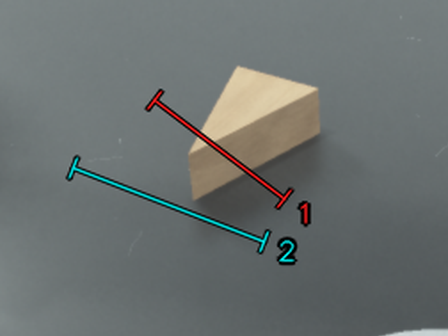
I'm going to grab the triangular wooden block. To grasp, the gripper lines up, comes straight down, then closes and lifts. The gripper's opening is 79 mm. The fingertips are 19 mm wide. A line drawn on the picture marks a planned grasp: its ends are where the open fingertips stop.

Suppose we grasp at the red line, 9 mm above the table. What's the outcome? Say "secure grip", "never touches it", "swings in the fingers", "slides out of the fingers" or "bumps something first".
secure grip
